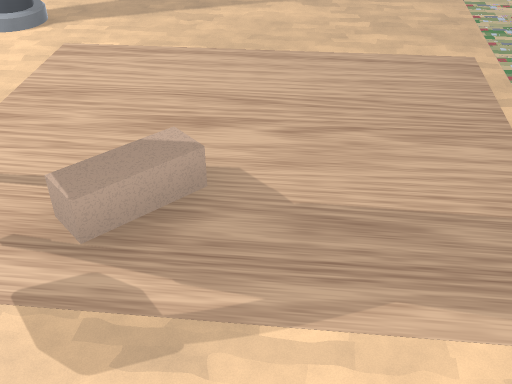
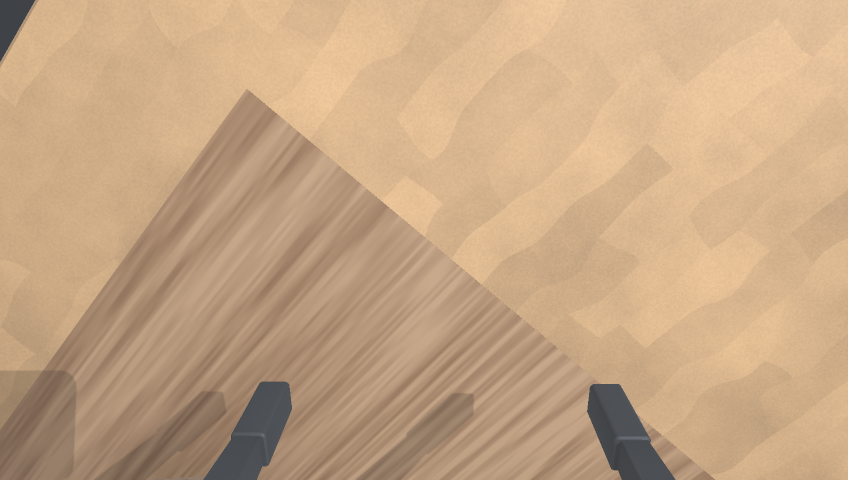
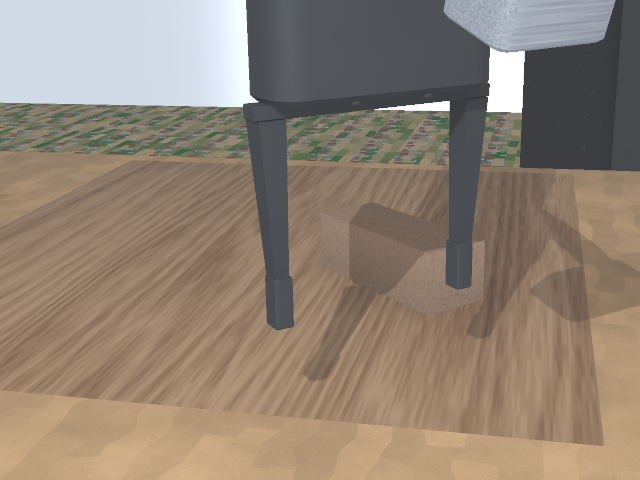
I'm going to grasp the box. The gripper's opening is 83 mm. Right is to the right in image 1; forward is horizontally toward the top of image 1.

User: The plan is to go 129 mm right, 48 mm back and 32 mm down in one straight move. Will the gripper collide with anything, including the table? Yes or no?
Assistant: No
